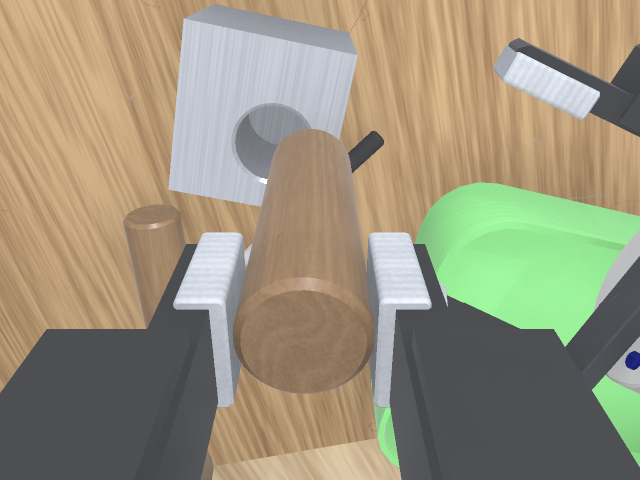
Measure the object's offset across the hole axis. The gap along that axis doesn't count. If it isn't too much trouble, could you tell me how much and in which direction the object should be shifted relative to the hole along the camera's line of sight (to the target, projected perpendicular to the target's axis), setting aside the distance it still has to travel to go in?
1 mm toward the camera
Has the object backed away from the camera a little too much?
Yes
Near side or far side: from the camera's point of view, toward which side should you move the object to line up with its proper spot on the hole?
Near side
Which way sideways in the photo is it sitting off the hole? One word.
right
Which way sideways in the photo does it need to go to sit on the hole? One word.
left
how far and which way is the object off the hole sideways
11 mm right
